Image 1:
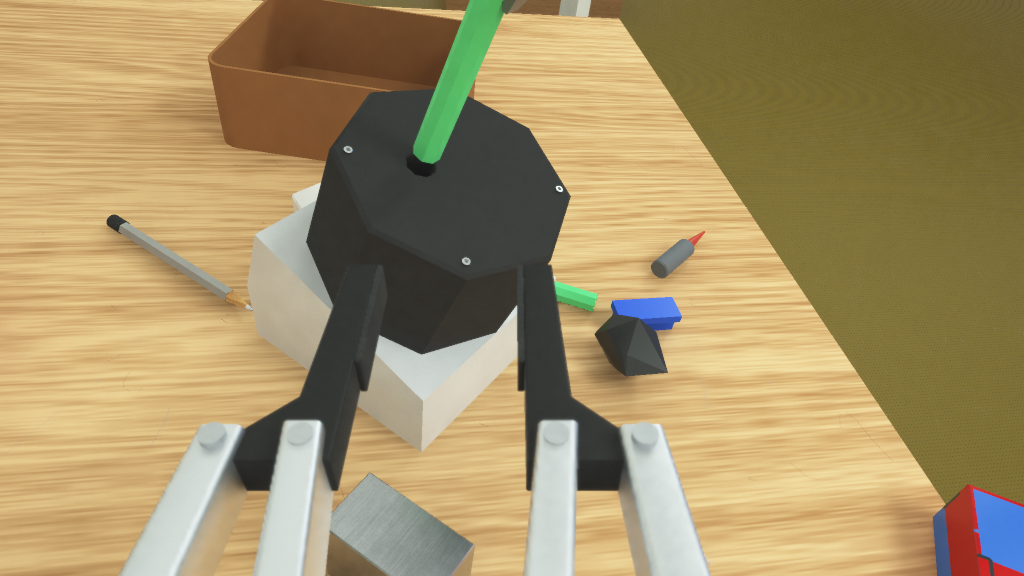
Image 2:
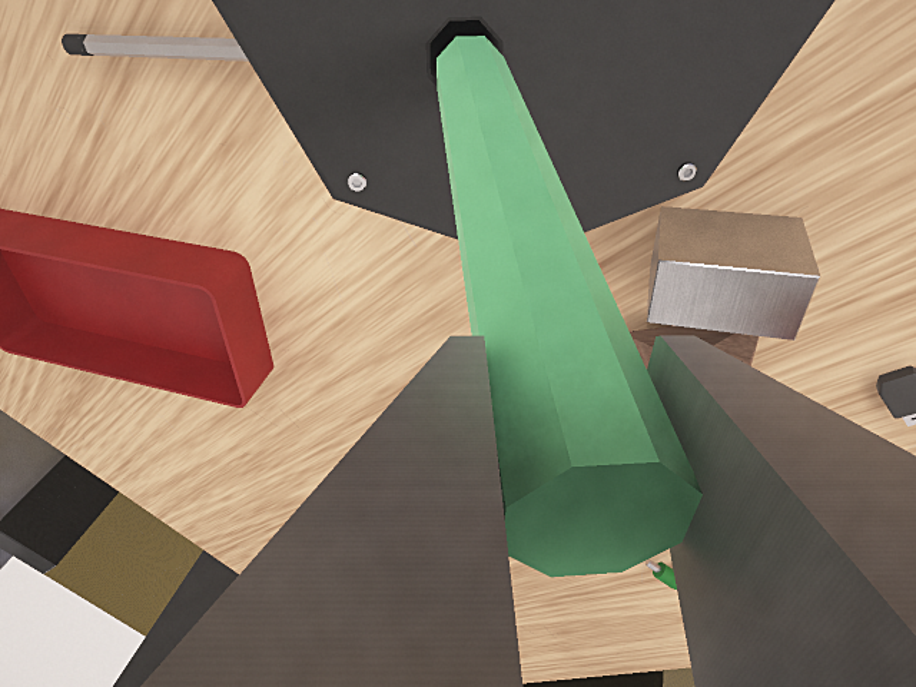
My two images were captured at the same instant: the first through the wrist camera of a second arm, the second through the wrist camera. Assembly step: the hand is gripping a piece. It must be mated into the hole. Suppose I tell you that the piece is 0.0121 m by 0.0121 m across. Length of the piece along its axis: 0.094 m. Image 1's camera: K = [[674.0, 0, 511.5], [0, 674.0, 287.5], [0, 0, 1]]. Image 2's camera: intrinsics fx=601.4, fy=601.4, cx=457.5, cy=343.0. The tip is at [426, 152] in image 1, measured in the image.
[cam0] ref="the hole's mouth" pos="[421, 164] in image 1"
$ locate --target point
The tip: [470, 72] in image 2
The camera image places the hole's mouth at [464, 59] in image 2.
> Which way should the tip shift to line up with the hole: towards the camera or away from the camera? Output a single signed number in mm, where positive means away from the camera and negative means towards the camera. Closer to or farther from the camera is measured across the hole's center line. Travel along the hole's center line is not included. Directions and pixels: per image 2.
-0.2
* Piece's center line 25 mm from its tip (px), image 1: [443, 112]
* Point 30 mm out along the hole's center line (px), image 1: [440, 117]
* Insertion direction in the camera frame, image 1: [-0.38, 0.53, 0.76]
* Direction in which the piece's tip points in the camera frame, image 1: [-0.38, 0.53, 0.76]
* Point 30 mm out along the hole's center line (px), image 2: [480, 114]
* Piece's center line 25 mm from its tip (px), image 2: [484, 122]
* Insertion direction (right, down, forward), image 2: [-0.07, -0.64, 0.76]
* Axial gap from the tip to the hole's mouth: 8.2 mm
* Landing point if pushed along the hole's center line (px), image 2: [466, 59]
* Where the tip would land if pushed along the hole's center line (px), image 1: [421, 164]
